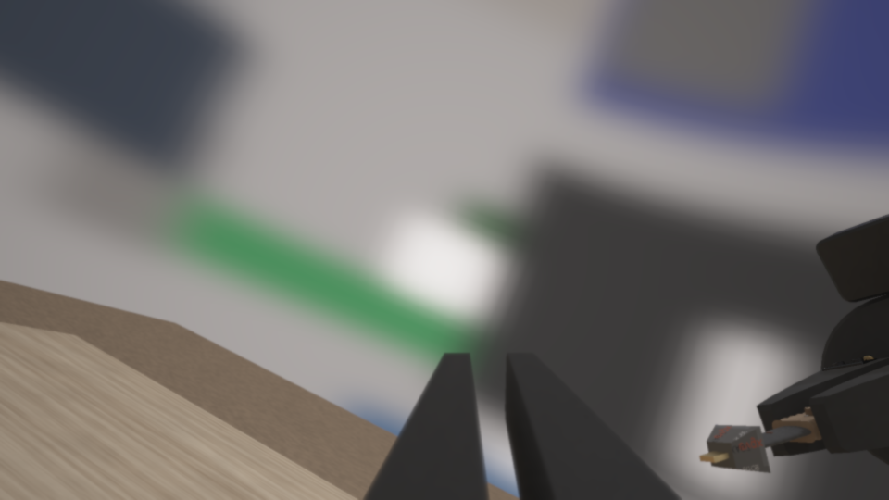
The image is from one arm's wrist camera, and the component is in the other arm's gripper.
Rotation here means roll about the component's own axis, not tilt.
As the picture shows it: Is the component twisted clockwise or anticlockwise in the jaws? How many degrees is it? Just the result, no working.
7 degrees clockwise
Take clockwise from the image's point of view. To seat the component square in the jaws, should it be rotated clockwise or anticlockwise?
anticlockwise
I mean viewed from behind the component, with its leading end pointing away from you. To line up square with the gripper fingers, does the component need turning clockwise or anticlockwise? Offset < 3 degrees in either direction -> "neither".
clockwise
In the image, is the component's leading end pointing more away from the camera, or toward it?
toward
